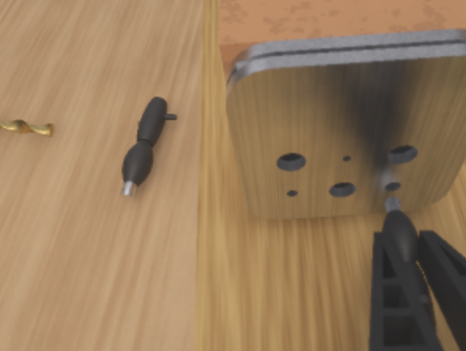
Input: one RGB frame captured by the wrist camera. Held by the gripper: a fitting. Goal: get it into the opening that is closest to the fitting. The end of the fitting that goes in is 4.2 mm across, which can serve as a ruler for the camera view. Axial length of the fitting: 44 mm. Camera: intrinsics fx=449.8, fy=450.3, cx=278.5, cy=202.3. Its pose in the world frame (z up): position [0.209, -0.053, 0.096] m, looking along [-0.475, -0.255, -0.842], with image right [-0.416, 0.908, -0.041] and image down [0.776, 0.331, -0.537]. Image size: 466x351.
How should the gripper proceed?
Swing the fitting's back end 8.0 degrees away from the camera, pivoting on its tip. Shift the fitting 1.2 mm right and 4.7 mm towards the camera. Then guide it straight in.
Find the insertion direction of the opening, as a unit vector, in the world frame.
[-0.89, -0.46, 0.00]
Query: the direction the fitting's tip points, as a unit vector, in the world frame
[-0.90, -0.42, -0.13]
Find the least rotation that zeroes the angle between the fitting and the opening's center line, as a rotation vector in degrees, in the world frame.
[-4, 7, 2]
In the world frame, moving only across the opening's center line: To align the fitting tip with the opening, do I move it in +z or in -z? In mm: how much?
+z, 4.8 mm
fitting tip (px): (391,201)
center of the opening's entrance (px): (393,186)
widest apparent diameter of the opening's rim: 16 px
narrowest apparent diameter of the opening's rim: 9 px
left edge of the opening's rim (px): (385,188)
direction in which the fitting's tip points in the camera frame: [0.00, -0.76, 0.65]
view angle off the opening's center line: 57.4 degrees
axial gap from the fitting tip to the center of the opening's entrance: 1.9 mm
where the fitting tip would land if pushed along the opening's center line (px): (390,195)
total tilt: 8.0 degrees
